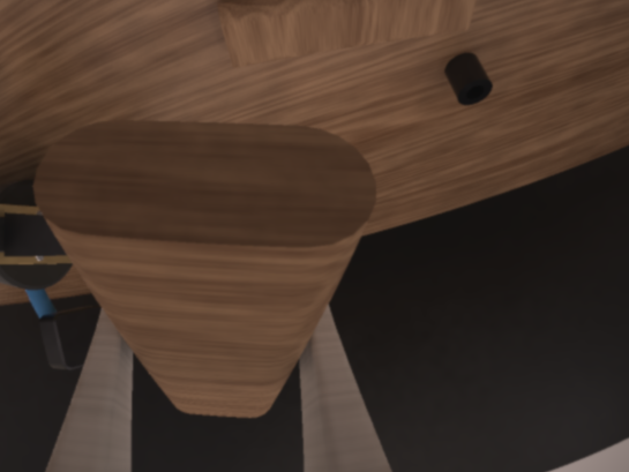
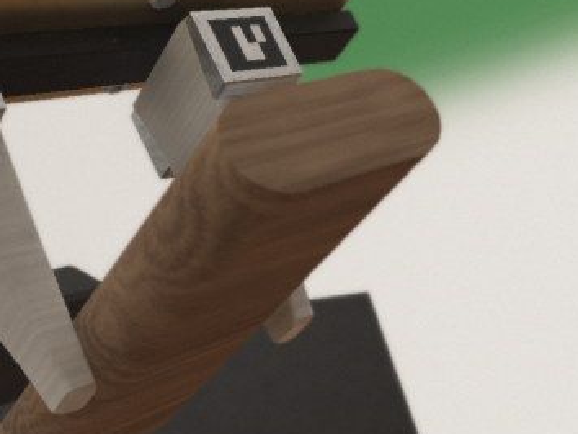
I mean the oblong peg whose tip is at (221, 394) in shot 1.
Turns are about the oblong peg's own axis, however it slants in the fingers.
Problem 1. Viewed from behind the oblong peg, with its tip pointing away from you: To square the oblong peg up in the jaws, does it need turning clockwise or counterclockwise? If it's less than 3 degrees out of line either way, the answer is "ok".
counterclockwise
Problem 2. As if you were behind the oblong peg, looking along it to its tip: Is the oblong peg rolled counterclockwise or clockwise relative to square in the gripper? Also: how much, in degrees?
5 degrees clockwise
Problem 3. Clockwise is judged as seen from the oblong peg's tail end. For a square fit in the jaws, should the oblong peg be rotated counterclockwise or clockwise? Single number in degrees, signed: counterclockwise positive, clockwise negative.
5
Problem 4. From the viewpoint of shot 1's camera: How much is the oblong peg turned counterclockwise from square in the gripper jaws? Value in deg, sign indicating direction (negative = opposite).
-5
